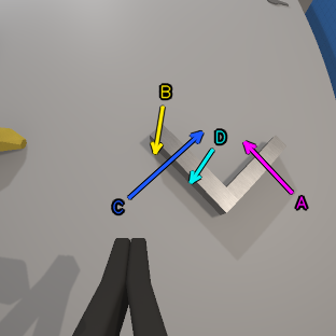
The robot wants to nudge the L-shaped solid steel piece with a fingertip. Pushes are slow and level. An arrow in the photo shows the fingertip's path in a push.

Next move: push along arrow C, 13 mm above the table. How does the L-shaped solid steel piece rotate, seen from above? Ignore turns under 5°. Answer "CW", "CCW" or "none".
CW
